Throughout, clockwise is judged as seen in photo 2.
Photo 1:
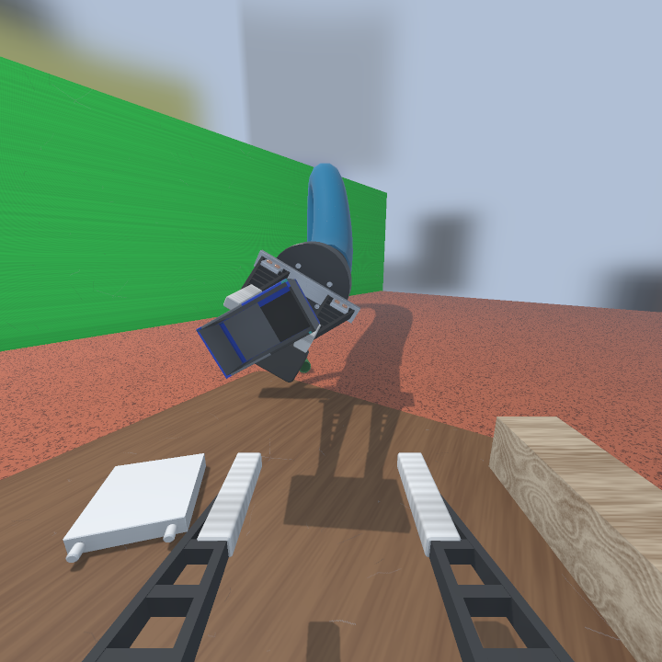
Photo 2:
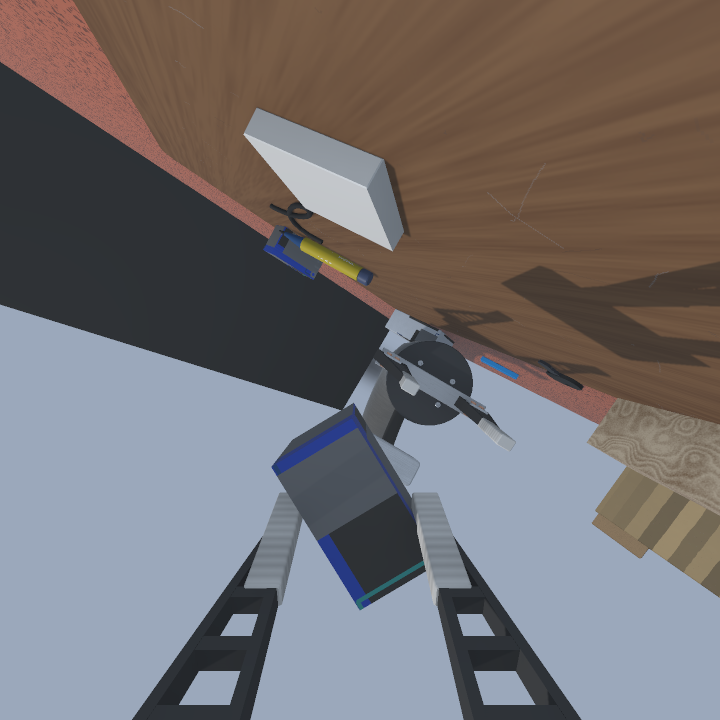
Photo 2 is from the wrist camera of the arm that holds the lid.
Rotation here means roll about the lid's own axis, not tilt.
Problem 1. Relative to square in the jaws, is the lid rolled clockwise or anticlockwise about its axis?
Anticlockwise
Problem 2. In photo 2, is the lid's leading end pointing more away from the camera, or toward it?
Away
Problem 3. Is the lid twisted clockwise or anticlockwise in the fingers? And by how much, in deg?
Anticlockwise, 31 deg
